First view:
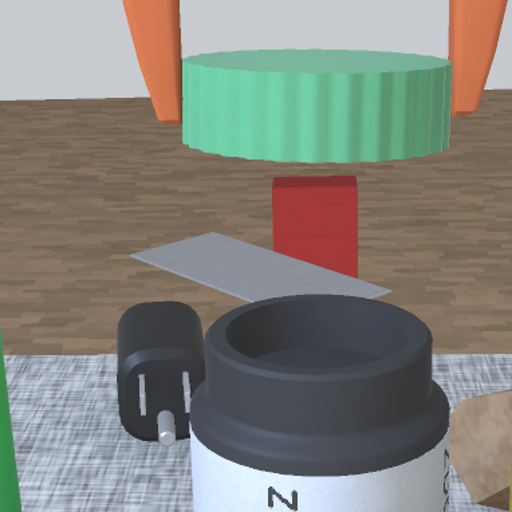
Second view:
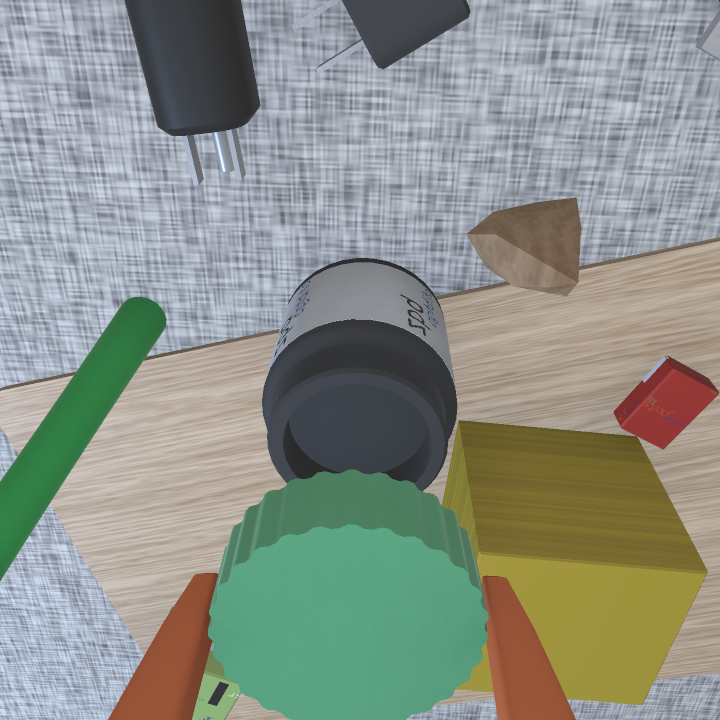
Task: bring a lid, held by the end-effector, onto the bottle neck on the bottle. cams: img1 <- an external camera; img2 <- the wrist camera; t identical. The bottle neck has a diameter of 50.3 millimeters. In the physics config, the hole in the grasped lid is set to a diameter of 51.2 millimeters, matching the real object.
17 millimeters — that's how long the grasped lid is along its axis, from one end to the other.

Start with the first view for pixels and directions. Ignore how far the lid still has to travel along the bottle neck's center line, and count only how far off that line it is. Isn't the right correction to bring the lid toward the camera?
No
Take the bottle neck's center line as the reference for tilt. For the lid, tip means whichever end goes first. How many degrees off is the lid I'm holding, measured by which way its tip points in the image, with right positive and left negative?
-2°
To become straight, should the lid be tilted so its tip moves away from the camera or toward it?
It should be tilted so its tip moves away from the camera.
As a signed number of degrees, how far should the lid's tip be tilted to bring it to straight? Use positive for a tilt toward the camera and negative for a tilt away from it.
-5°
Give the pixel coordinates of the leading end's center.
[314, 140]
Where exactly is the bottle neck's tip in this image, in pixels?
[317, 331]
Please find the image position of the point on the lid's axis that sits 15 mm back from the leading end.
[316, 69]
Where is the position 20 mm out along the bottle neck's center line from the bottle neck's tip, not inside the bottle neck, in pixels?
[316, 245]
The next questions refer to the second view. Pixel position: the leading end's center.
[349, 573]
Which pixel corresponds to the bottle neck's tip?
[357, 446]
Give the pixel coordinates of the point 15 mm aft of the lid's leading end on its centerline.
[348, 627]
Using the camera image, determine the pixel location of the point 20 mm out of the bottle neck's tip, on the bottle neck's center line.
[354, 496]
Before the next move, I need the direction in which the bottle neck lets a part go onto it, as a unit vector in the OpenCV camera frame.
[0.03, -0.50, 0.86]
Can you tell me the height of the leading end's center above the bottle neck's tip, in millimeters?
43.7 mm
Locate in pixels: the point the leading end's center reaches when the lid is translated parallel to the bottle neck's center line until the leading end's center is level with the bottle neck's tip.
[356, 450]
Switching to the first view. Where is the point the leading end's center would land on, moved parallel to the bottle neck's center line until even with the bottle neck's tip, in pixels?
[317, 333]
